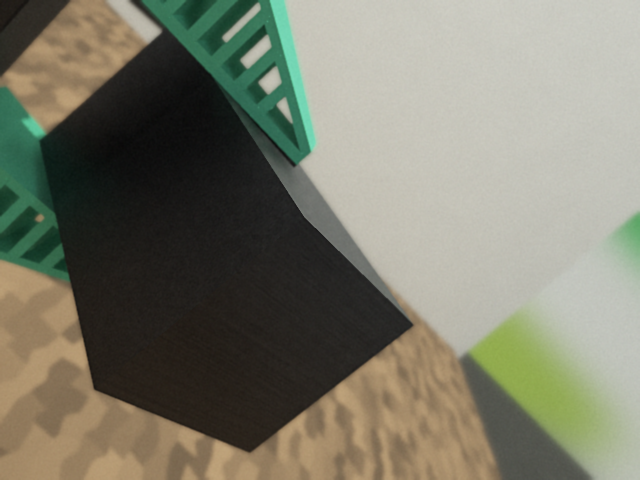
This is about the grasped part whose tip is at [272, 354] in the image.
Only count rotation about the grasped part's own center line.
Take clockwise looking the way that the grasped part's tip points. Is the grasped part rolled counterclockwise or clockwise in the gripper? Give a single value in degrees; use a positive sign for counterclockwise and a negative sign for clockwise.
7
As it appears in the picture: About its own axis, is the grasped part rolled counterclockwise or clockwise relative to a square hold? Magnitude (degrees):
Clockwise, 7°
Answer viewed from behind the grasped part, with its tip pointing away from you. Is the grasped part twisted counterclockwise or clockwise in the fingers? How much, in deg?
Counterclockwise, 7°
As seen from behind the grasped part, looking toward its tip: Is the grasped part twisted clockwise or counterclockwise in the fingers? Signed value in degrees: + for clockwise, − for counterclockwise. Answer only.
-7
